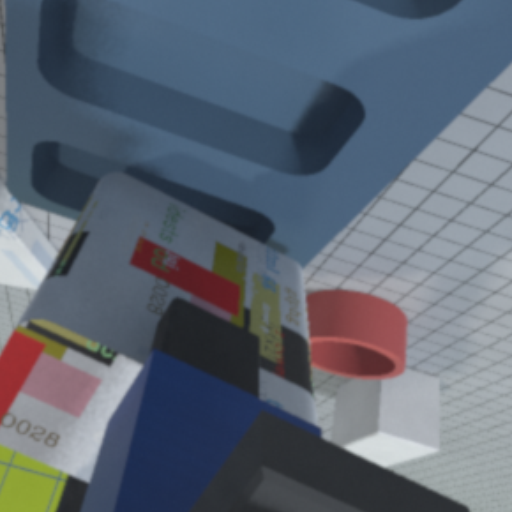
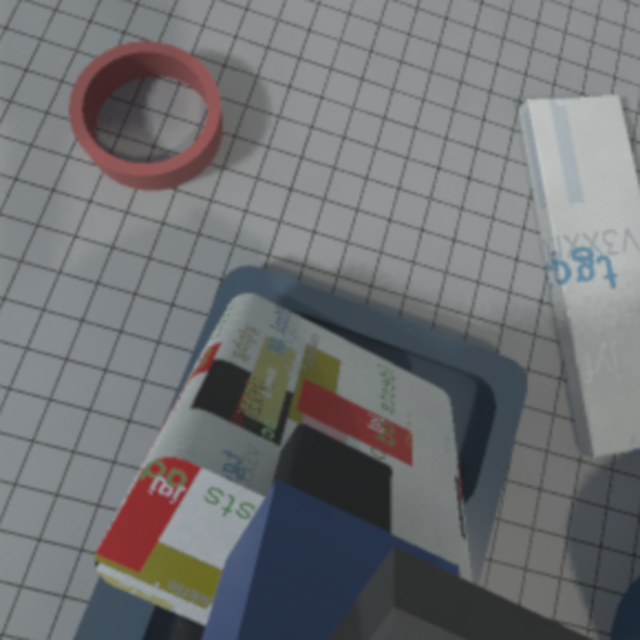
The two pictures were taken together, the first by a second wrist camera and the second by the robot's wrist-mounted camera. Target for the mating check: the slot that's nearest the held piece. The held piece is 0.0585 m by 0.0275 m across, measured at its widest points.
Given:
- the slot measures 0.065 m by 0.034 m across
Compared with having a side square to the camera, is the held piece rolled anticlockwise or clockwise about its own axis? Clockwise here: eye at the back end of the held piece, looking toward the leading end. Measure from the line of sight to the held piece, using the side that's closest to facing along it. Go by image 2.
Clockwise
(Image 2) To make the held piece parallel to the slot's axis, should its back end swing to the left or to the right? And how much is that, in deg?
10 degrees right
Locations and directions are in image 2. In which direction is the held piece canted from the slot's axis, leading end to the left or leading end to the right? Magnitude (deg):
10 degrees right
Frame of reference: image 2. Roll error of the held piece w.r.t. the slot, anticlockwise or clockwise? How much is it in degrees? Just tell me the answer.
8 degrees clockwise
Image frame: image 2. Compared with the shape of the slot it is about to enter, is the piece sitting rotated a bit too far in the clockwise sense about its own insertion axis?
Yes
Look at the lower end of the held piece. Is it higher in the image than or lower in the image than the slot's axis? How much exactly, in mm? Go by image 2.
6 mm higher
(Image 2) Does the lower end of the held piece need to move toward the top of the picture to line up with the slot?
No
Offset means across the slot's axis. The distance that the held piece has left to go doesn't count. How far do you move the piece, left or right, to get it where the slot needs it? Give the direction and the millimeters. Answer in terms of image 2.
12 mm right
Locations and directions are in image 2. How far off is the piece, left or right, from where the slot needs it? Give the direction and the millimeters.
12 mm left
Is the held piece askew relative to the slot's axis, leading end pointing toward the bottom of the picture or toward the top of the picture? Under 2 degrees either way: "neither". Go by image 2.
Up
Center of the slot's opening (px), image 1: (149, 206)
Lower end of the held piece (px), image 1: (186, 258)
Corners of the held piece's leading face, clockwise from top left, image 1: (108, 164), (310, 268), (257, 344), (61, 249)
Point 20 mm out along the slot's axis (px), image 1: (123, 278)
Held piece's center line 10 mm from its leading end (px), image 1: (181, 282)
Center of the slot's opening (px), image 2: (368, 409)
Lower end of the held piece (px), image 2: (323, 387)
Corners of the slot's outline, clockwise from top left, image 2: (272, 301), (503, 384), (468, 519), (220, 436)
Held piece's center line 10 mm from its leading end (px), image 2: (319, 413)
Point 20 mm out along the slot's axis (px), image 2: (382, 414)
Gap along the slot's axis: 10 mm
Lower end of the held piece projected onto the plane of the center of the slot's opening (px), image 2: (320, 386)
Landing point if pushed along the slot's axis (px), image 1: (196, 225)
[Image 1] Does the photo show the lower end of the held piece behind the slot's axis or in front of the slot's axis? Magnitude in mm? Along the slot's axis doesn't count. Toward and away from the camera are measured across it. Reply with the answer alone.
2 mm behind
